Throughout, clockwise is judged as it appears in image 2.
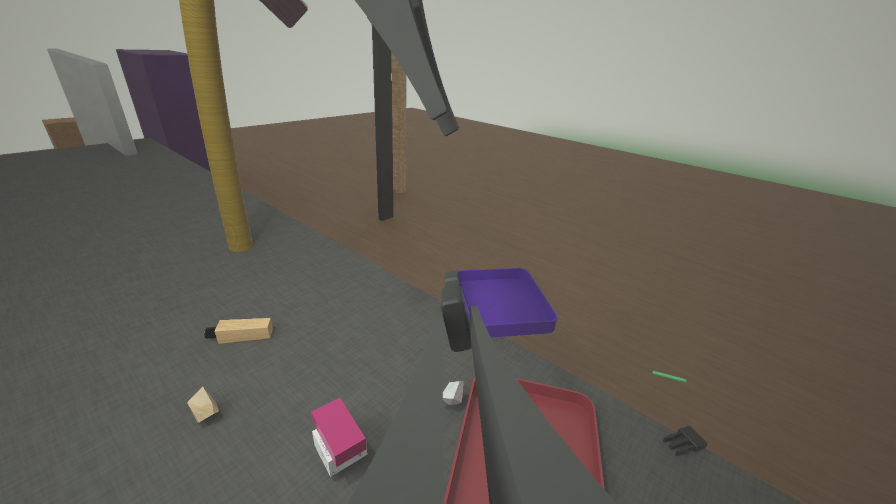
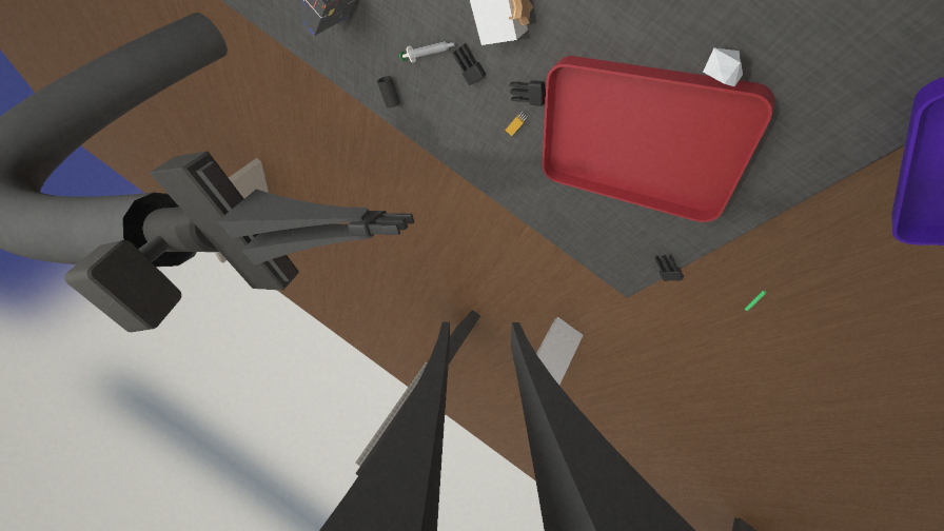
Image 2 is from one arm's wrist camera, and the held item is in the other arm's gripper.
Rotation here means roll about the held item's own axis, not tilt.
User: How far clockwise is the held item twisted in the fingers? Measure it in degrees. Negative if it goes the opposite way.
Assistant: 12.3
